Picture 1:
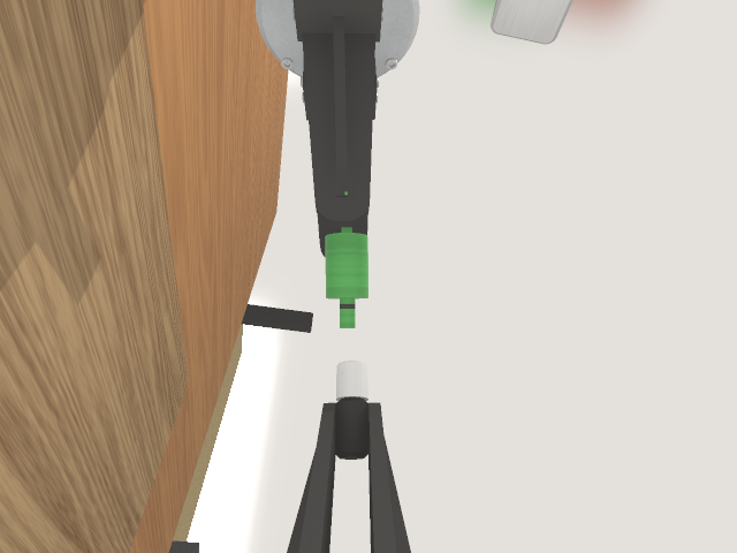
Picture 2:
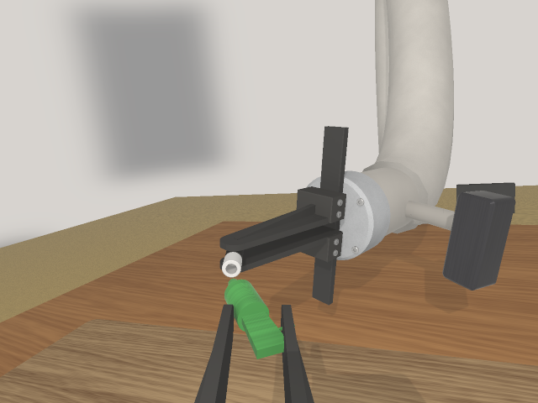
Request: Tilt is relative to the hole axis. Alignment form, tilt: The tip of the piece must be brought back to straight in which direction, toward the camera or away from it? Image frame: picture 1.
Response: The tip must be brought back 21° toward the camera.
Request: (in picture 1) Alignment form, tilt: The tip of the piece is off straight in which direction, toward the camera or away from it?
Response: The tip is off straight by 21° away from the camera.
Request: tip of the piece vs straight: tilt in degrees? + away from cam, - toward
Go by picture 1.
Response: +21°
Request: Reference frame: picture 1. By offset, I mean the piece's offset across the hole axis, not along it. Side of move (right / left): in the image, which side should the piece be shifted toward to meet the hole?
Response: Right
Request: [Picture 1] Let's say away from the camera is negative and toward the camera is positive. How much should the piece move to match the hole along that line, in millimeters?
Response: -1.6 mm
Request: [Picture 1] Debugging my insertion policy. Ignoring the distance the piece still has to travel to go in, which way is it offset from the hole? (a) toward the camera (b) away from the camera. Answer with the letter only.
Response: a
